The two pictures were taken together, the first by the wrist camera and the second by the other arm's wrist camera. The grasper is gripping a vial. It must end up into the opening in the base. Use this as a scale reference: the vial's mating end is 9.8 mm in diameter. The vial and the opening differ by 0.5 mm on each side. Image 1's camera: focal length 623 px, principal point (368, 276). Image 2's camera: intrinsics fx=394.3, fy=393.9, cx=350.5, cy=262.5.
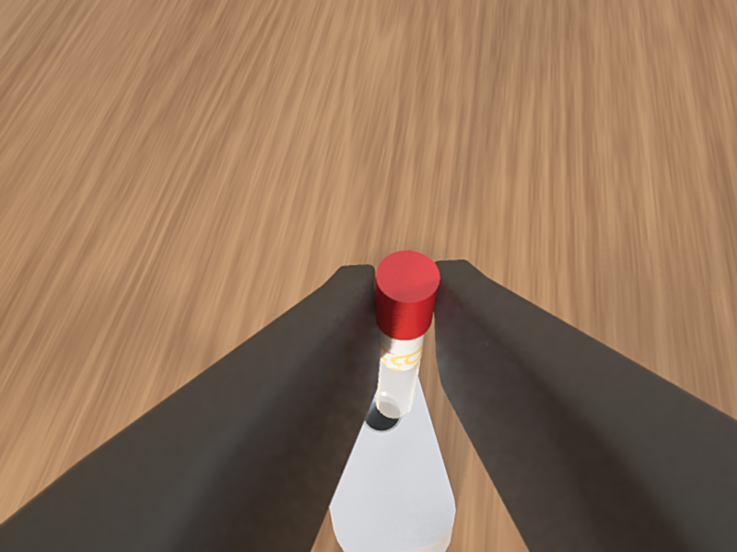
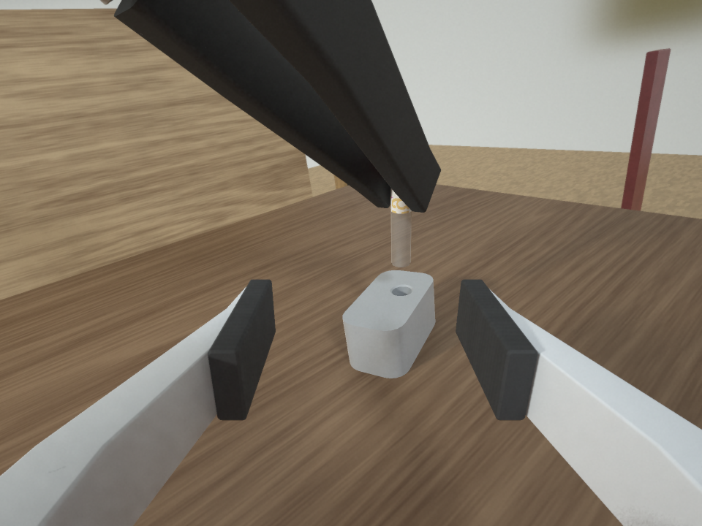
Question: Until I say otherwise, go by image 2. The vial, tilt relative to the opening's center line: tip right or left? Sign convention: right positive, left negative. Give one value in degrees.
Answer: -4.7

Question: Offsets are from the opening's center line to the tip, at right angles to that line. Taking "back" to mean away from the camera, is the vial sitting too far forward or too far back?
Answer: too far forward

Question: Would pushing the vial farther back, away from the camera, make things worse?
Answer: No

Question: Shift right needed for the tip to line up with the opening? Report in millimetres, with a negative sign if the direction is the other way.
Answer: -1

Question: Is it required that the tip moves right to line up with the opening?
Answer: No

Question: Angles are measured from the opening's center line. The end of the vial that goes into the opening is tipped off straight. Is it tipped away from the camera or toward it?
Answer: away

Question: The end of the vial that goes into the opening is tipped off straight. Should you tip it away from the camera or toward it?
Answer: toward
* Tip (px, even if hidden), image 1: (394, 401)
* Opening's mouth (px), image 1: (381, 411)
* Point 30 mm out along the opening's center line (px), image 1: (374, 368)
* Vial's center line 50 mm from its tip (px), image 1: (405, 298)
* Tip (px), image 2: (400, 263)
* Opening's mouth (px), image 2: (401, 290)
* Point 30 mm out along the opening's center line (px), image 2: (397, 239)
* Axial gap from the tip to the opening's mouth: 19 mm
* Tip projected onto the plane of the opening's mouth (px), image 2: (403, 295)
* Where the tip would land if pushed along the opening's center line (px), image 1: (396, 427)

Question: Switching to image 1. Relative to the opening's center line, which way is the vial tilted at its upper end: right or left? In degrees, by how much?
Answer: Right, 5.0 degrees

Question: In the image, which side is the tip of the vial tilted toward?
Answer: Left
